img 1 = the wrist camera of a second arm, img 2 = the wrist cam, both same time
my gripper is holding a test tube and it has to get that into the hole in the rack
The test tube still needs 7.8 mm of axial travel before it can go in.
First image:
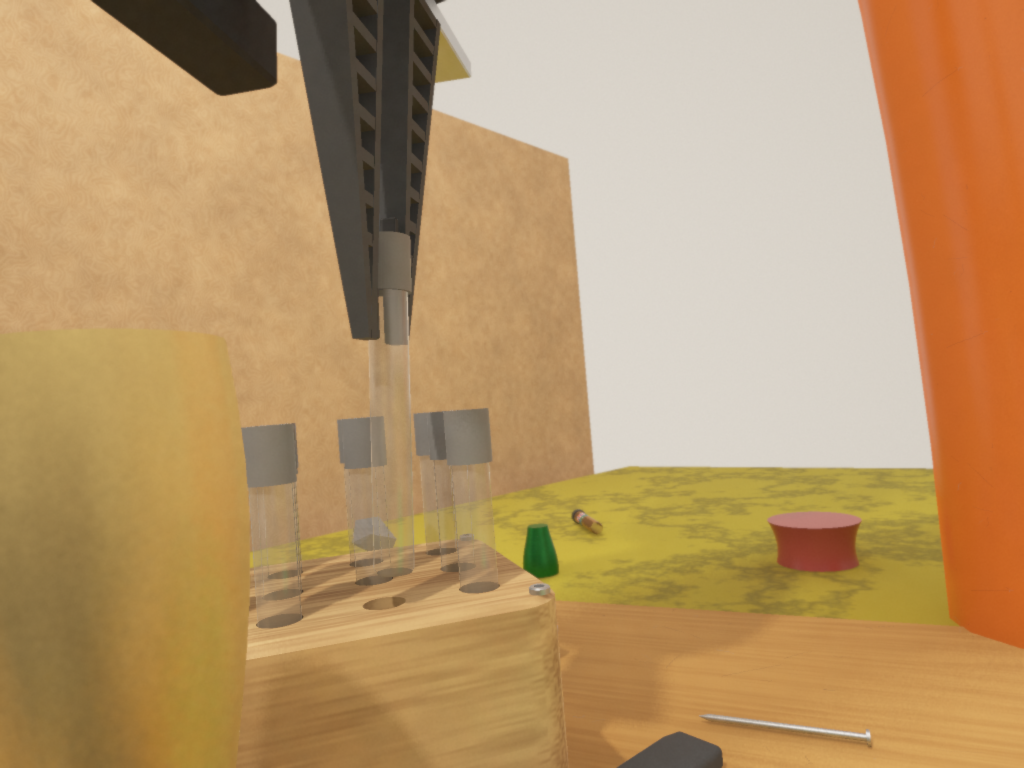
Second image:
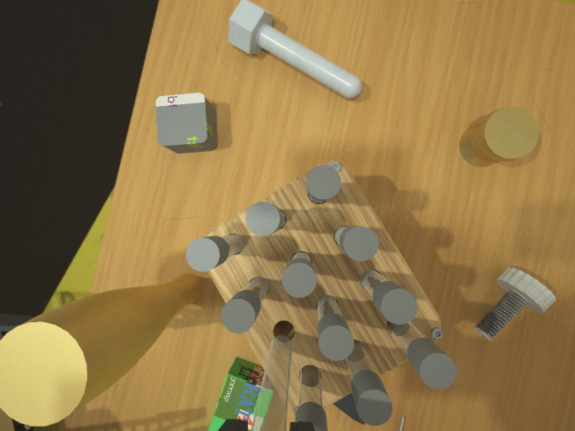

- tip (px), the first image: [394, 572]
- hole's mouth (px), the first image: [384, 603]
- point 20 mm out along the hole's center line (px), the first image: [378, 522]
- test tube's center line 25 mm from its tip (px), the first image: [391, 470]
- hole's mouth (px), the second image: [284, 331]
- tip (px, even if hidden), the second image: [281, 344]
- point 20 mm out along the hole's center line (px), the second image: [280, 347]
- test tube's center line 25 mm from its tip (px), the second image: [277, 373]
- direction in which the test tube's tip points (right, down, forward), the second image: [0.04, -0.02, 1.00]
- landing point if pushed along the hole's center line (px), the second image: [282, 338]
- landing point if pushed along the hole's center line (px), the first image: [396, 603]
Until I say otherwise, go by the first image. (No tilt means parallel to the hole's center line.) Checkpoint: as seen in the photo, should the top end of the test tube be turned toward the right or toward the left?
left
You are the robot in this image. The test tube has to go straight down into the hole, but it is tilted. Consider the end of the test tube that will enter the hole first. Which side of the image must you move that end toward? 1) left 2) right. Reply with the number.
2
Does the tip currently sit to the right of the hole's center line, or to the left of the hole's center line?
right
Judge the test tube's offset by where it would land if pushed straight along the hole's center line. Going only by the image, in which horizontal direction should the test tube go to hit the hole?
Leftward
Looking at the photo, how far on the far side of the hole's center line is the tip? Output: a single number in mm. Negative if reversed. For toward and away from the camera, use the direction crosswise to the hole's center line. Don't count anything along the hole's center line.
-1.9
